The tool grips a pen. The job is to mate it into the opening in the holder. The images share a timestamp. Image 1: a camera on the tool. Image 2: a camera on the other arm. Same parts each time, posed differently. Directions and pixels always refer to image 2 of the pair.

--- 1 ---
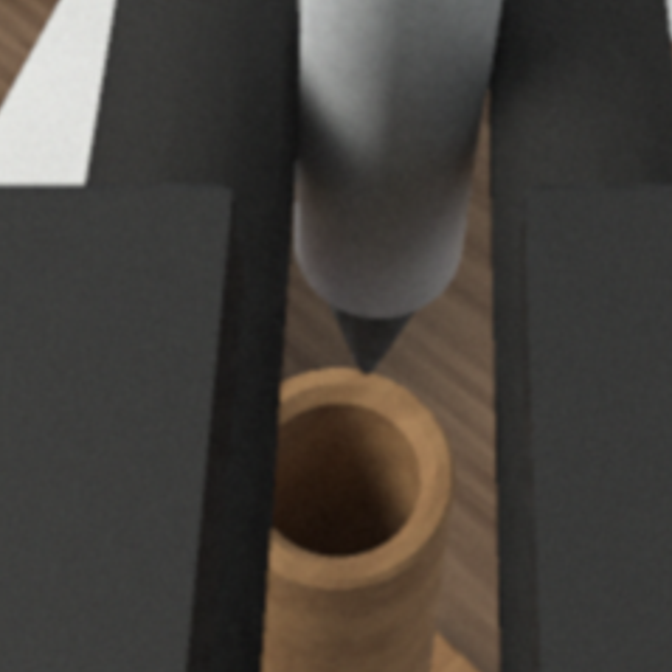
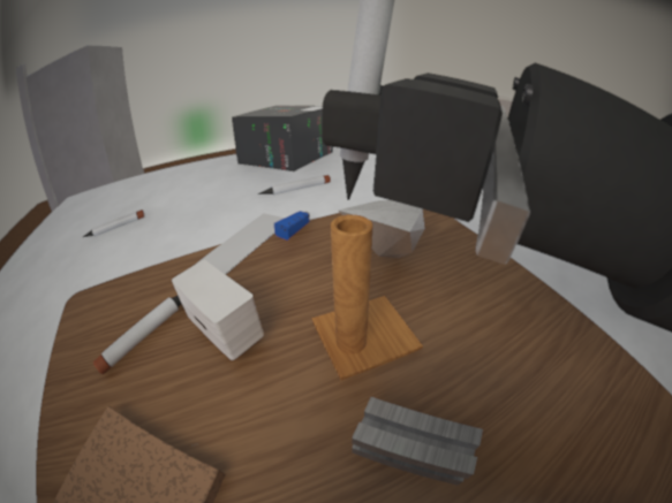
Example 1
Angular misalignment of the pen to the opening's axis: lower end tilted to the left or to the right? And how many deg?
7° left
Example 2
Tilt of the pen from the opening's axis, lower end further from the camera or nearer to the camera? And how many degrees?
3° further
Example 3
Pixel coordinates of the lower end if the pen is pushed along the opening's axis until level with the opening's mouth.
(348, 221)
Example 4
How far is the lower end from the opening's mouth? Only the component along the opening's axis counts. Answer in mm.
9.2 mm

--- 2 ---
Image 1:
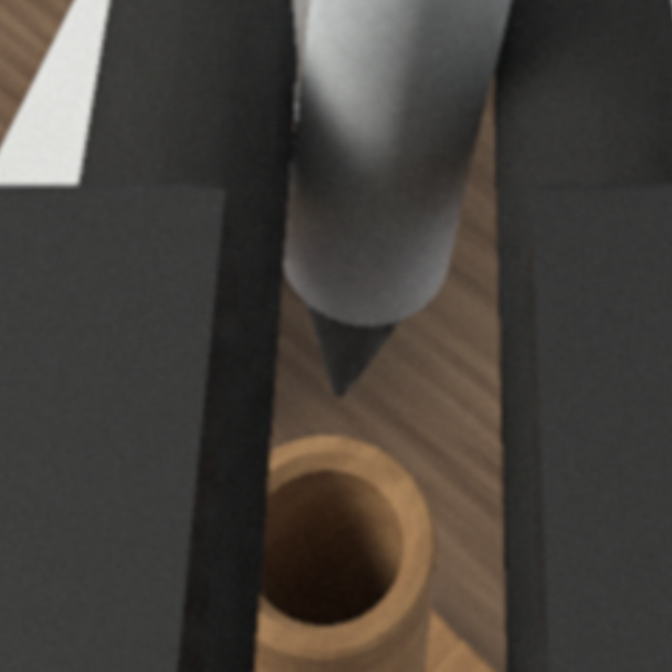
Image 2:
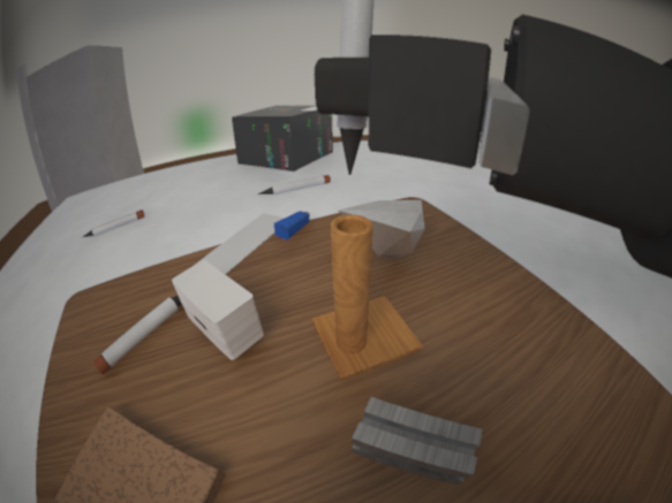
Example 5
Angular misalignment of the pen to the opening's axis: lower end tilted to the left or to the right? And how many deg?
2° left
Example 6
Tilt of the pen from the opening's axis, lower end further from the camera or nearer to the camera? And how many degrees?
4° nearer
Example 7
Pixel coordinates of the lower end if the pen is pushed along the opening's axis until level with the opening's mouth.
(349, 222)
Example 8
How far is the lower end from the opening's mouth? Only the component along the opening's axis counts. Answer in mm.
19.7 mm

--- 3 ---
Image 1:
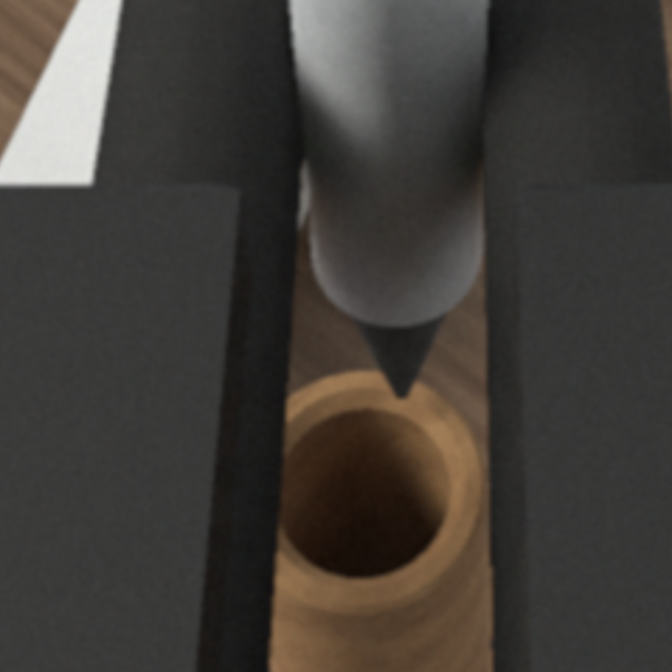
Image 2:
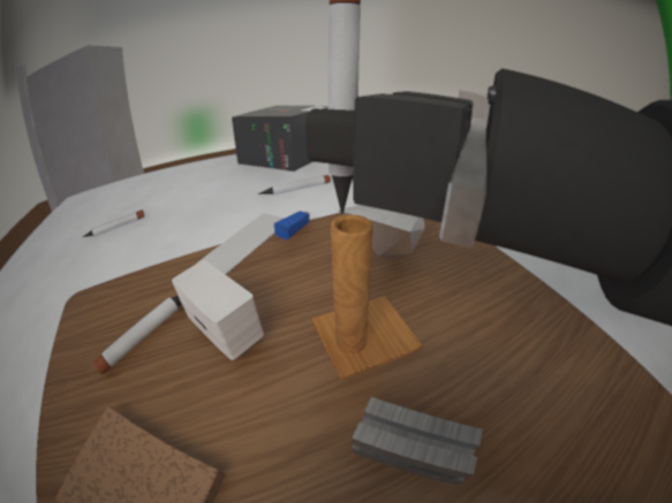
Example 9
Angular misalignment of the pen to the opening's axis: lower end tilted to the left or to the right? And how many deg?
1° left
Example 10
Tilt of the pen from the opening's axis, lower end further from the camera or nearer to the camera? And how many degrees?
1° nearer
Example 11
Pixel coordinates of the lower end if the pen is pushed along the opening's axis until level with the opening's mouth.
(342, 218)
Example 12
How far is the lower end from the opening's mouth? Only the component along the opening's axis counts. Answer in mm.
2.2 mm
